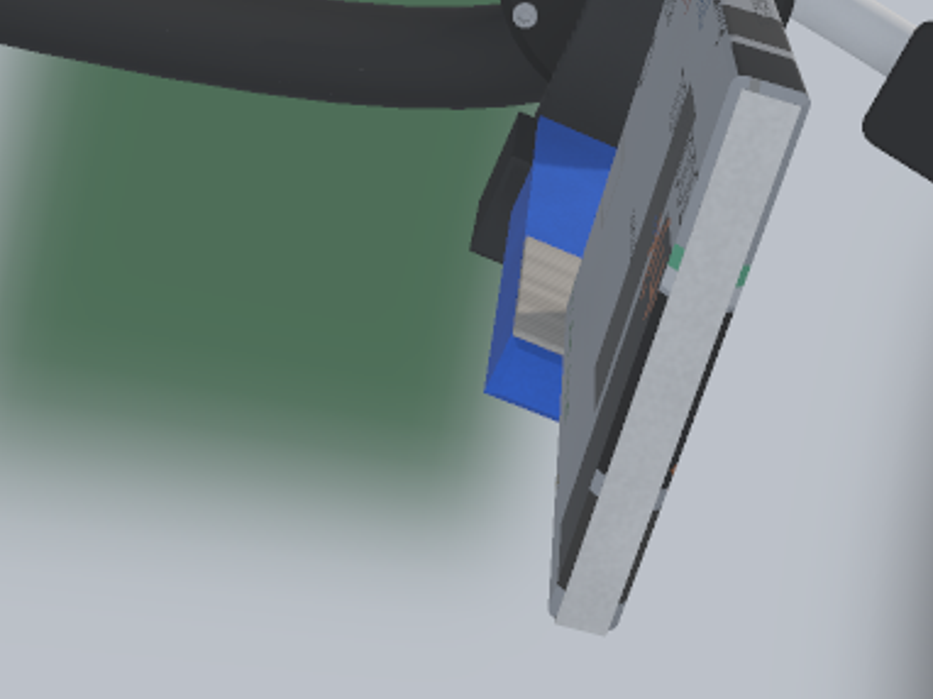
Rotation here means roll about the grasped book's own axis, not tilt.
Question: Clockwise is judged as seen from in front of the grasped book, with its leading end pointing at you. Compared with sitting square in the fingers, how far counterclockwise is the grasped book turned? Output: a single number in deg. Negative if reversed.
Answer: 7
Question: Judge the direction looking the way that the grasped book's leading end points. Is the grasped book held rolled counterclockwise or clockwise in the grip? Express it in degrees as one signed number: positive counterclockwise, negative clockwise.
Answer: -7
